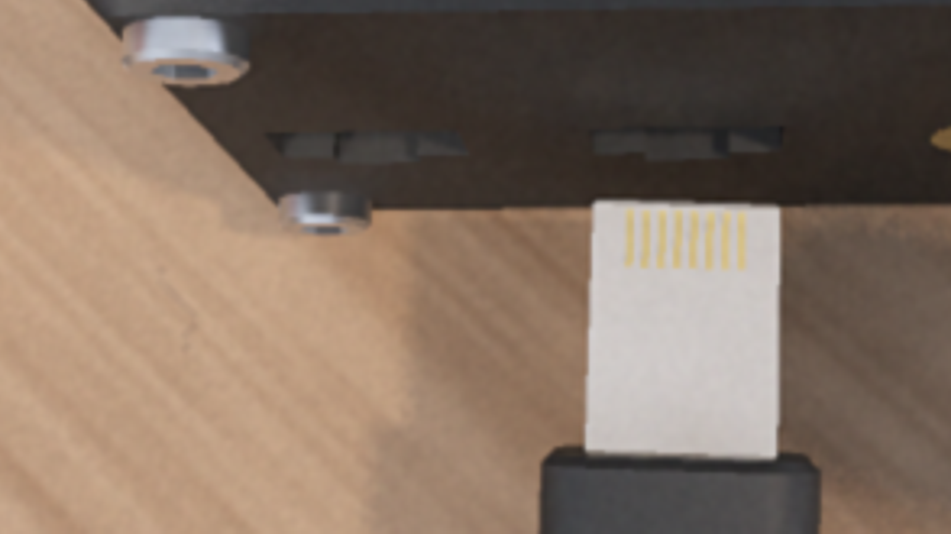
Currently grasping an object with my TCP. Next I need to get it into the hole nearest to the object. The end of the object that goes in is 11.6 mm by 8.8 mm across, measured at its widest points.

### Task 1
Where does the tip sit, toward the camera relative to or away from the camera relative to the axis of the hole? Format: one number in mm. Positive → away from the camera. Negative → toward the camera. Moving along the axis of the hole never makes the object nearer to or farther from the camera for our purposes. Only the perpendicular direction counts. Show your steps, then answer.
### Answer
Tip at (686, 204), hole at (686, 140)
Gap along the axis ≈ 3.4 mm
Pushed straight in, it lands at (685, 152)
Its miss has a component of 11.7 px away from the camera
Scale that way ≈ 3.36 px/mm
Offset = 11.7 / 3.36 = 3.5 mm
Answer: 3.5

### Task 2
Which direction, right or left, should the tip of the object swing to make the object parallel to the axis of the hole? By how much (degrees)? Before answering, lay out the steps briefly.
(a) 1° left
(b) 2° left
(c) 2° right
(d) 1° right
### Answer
Tip at (686, 204)
10 mm back along its center line: (682, 369)
If it were straight, that would be at (688, 368)
The difference has a component of 5.9 px left
At about 16.05 px/mm, that's 5.9 / 16.05 = 0.4 mm
Its back end leans asin(0.4 / 10) = 2° that way, so its tip points right
Answer: b

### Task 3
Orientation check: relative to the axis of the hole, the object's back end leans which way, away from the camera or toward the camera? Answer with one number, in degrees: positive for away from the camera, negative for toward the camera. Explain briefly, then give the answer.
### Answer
Tip at (686, 204)
10 mm back along its center line: (682, 369)
If it were straight, that would be at (688, 368)
The difference has a component of 2.9 px away from the camera
At about 1.97 px/mm, that's 2.9 / 1.97 = 1.5 mm
Its back end leans asin(1.5 / 10) = 9° that way, so its tip points toward the camera
Answer: 9

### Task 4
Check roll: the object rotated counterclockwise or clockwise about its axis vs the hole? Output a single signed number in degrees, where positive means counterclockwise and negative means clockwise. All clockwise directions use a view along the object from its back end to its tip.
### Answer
-1
